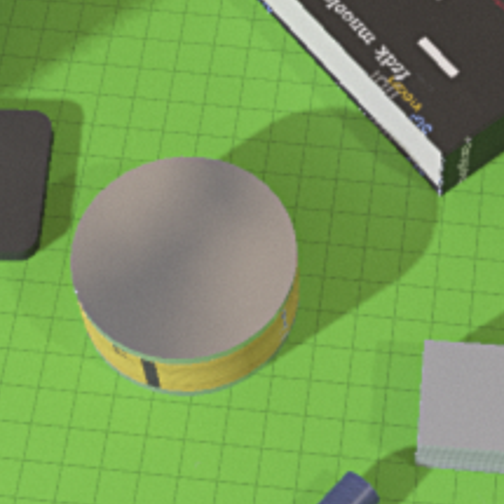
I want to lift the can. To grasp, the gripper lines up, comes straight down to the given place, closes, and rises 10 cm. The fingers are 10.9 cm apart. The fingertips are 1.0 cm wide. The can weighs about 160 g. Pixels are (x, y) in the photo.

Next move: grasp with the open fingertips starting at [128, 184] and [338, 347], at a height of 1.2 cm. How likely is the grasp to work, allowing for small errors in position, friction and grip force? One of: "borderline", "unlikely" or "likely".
likely
